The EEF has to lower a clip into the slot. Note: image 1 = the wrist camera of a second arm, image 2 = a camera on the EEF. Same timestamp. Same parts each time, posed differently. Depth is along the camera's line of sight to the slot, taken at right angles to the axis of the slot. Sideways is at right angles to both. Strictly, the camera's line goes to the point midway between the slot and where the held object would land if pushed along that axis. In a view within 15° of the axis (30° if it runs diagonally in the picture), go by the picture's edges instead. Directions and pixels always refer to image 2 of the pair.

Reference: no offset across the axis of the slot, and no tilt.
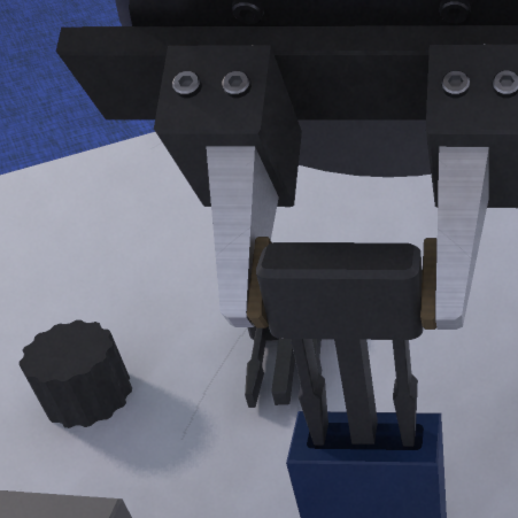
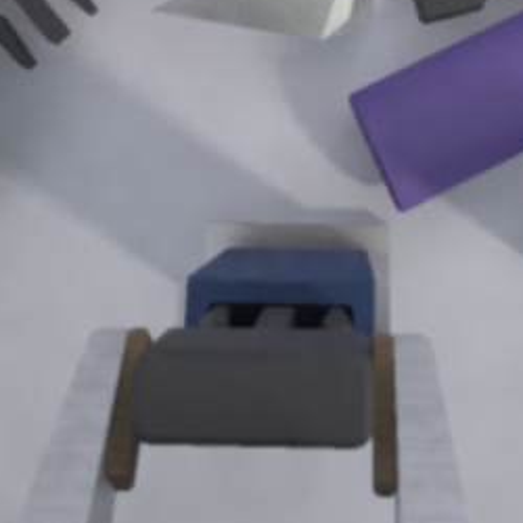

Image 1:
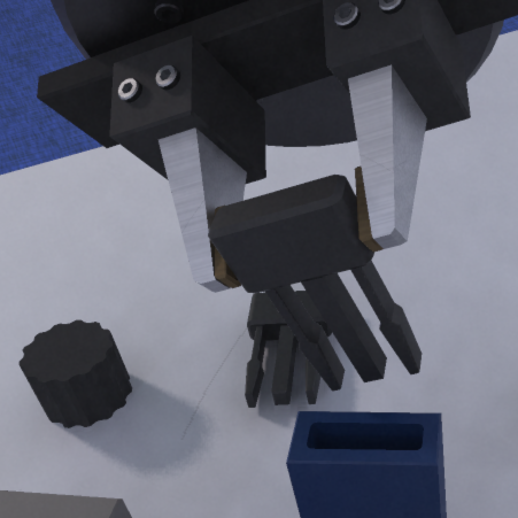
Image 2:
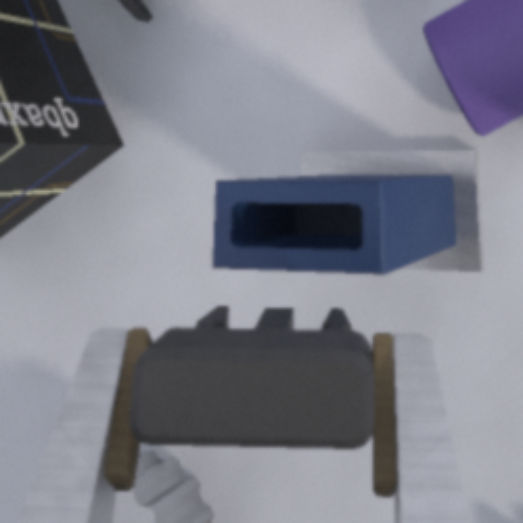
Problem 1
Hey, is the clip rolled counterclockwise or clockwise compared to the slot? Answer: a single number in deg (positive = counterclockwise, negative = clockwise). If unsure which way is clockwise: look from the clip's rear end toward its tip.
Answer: -1.1
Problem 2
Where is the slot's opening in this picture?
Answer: [295, 225]

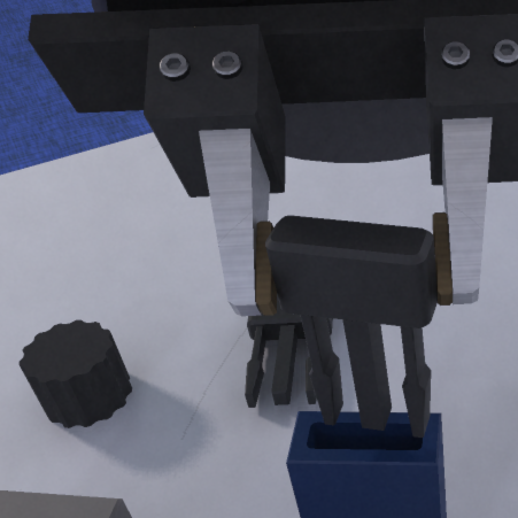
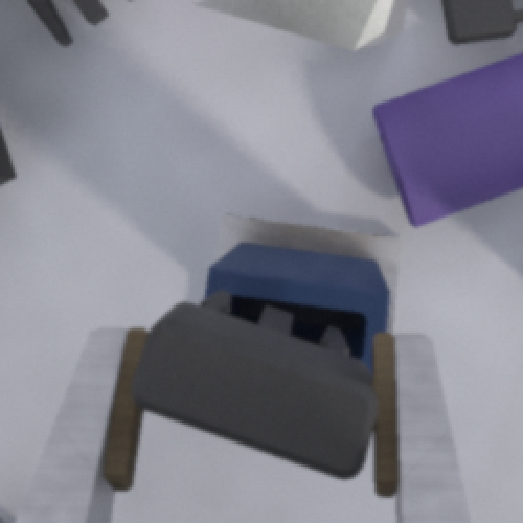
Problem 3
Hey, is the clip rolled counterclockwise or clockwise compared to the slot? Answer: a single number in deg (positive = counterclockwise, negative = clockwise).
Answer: -9.6
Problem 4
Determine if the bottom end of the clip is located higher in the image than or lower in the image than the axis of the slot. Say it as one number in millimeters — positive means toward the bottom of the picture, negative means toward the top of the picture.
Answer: -0.3
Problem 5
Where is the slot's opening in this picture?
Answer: [293, 327]
